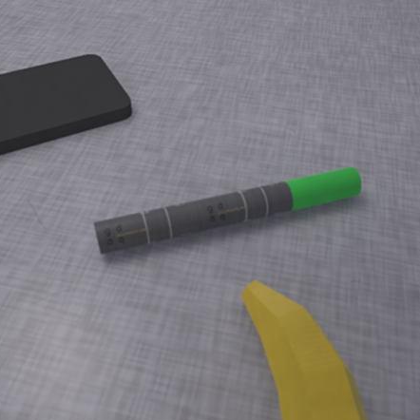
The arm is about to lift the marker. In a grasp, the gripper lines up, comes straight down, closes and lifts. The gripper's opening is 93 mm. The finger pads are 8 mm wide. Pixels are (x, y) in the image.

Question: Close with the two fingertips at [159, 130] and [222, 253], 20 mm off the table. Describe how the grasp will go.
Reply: The fingers miss it, and close on air.
